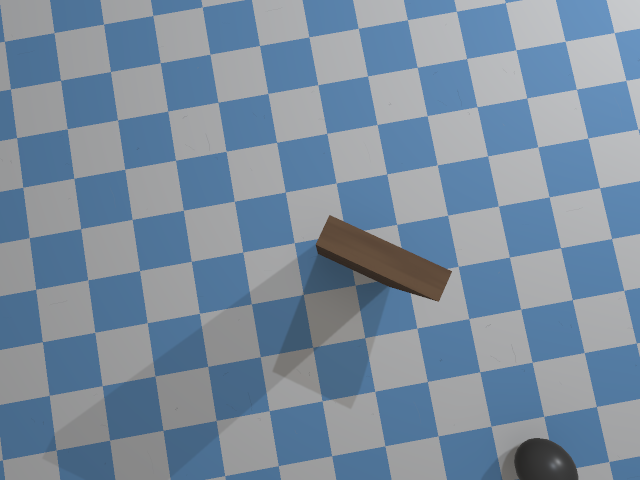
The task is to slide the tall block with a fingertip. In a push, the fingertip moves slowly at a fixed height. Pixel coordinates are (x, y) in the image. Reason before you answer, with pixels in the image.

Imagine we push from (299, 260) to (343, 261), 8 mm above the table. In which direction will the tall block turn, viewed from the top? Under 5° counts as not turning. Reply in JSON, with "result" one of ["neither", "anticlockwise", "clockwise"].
Center of mass: (366, 260)
The line of the push goes through the center of mass.
The fingertip meets that side 66° from head-on, so it slides along it, and the force ends up left of the center of mass.
That turns it clockwise.
Answer: {"result": "clockwise"}
